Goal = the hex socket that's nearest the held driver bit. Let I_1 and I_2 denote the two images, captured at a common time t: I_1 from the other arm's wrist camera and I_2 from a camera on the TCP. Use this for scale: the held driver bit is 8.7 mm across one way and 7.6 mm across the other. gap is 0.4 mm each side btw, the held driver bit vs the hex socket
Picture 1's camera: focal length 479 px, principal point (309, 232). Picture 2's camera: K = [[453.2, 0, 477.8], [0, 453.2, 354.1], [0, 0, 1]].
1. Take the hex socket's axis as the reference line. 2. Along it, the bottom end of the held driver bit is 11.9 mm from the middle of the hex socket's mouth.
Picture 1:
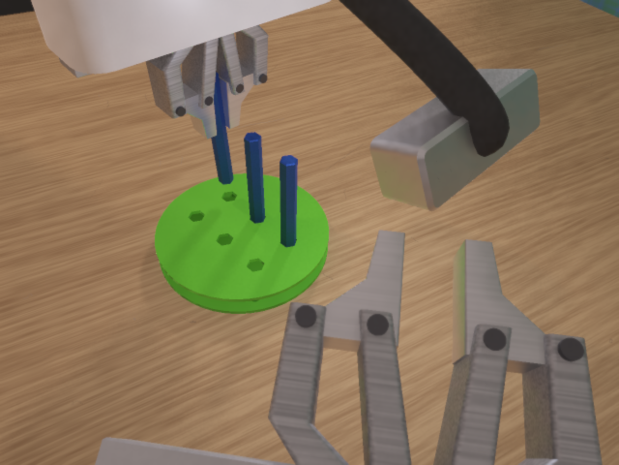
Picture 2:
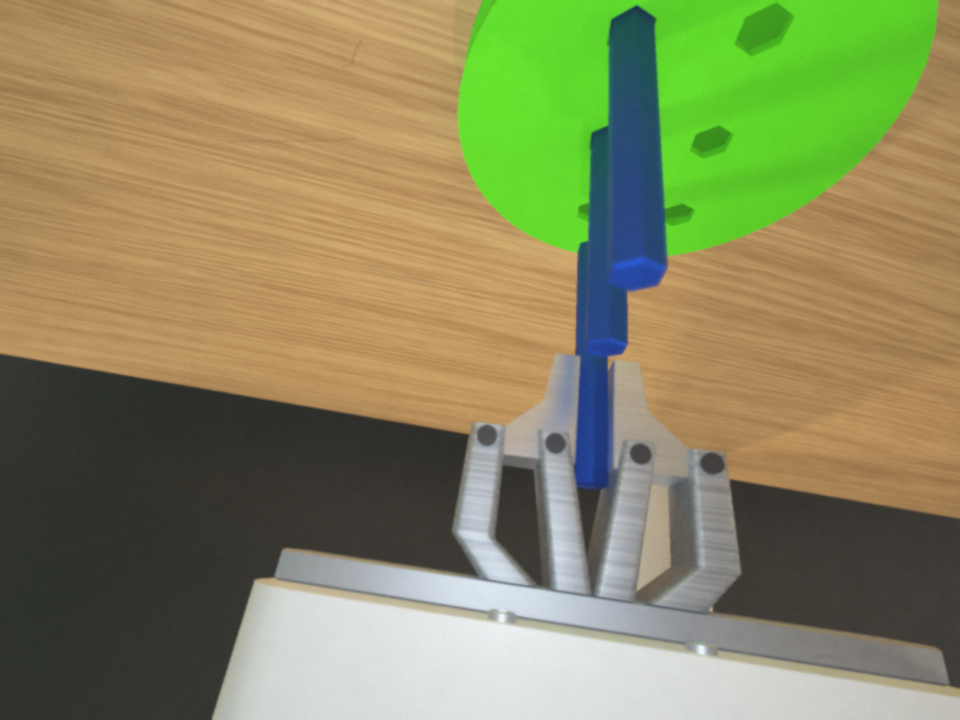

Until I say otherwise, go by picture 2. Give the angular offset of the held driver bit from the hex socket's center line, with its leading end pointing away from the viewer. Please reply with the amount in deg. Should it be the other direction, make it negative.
-2
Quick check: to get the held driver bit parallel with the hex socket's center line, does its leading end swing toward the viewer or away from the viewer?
Away
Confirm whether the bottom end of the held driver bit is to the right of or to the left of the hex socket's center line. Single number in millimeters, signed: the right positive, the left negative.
0.2
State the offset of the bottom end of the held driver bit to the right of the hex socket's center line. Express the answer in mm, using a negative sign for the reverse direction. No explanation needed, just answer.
0.2
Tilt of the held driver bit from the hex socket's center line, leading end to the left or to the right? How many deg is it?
1° left
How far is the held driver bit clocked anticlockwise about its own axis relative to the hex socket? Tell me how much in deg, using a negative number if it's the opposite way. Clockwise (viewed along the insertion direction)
-3
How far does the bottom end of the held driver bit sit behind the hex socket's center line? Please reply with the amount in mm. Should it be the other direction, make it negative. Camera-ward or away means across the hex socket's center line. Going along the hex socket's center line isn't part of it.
0.7
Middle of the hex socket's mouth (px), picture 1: (229, 196)
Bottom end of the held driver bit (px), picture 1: (226, 180)
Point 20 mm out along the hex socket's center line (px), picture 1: (226, 170)
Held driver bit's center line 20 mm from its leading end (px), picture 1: (221, 152)
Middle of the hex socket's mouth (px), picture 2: (592, 212)
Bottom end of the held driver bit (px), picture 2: (592, 246)
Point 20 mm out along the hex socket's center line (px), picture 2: (590, 269)
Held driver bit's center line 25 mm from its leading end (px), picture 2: (591, 326)
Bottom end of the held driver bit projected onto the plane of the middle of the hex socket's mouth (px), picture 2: (592, 213)
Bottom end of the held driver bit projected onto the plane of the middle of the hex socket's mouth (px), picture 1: (228, 196)
